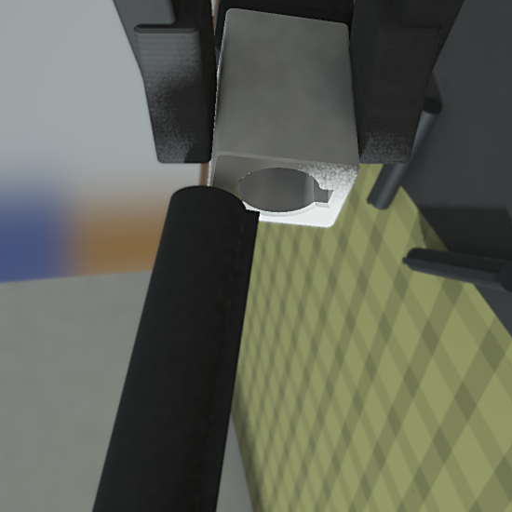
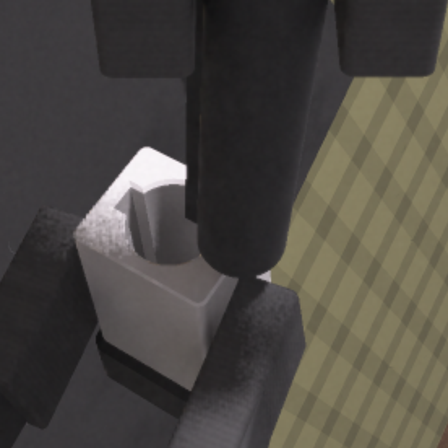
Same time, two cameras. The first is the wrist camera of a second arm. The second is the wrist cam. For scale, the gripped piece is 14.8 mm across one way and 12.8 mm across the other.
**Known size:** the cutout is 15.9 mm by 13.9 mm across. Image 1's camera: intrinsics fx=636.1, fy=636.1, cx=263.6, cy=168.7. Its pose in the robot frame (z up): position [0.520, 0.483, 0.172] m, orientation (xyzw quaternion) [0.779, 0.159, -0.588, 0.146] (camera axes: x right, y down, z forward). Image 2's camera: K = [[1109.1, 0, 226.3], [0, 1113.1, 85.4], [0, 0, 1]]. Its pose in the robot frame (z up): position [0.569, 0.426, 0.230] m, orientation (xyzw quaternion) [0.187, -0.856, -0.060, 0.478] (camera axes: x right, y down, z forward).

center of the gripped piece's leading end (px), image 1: [208, 207]
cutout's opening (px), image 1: [278, 193]
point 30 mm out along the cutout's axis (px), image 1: [277, 373]
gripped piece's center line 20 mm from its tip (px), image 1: [184, 322]
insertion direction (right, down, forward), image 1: [0.02, -0.81, 0.58]
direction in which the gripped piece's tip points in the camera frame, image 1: [0.12, -0.80, 0.59]
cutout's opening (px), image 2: [171, 221]
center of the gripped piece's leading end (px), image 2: [241, 237]
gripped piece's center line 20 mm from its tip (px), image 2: [249, 163]
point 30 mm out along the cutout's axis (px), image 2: [150, 94]
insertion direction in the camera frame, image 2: [0.05, 0.63, 0.78]
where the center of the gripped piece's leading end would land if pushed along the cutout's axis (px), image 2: [242, 248]
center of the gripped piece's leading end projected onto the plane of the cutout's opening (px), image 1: [209, 191]
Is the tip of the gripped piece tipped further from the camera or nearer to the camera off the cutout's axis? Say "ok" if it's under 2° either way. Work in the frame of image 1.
ok
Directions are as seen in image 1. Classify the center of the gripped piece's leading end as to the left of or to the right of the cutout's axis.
left
